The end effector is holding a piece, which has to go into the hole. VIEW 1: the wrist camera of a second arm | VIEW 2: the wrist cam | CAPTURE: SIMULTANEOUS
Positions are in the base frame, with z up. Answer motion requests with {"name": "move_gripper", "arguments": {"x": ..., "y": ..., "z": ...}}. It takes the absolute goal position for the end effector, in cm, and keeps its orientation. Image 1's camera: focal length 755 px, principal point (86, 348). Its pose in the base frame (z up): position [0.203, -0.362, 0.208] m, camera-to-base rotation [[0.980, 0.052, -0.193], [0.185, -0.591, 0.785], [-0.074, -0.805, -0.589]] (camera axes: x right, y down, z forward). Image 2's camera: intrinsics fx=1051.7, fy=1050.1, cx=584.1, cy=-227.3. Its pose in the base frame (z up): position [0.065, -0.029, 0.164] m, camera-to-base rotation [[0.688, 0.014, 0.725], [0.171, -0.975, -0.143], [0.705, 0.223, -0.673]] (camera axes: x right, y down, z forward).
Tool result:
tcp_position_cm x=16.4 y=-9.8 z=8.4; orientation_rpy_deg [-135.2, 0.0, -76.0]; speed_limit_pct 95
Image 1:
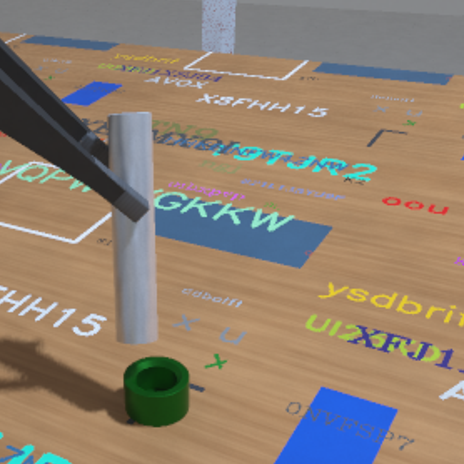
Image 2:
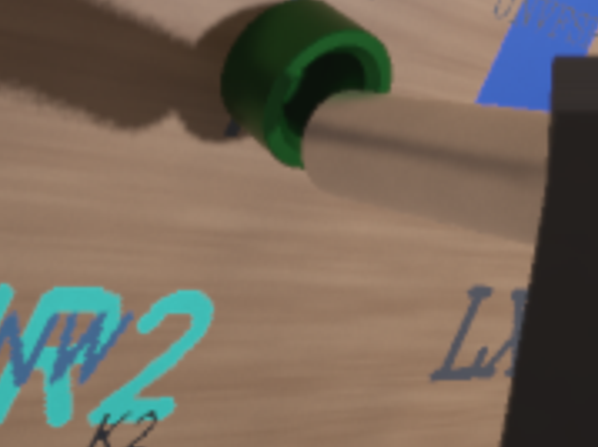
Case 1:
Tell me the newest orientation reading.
[-135.2, 0.0, -76.0]
